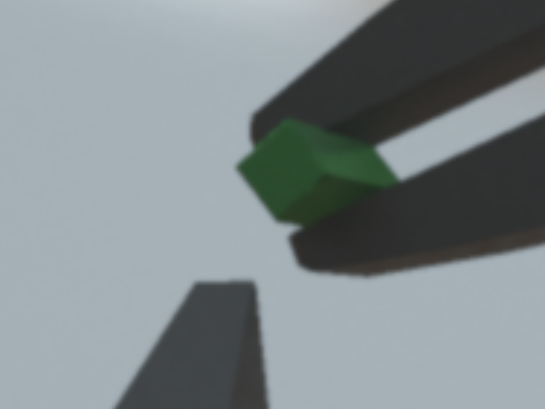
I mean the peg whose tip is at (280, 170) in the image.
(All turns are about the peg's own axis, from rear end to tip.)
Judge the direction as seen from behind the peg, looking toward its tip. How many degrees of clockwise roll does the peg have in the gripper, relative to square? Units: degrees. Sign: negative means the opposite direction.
17
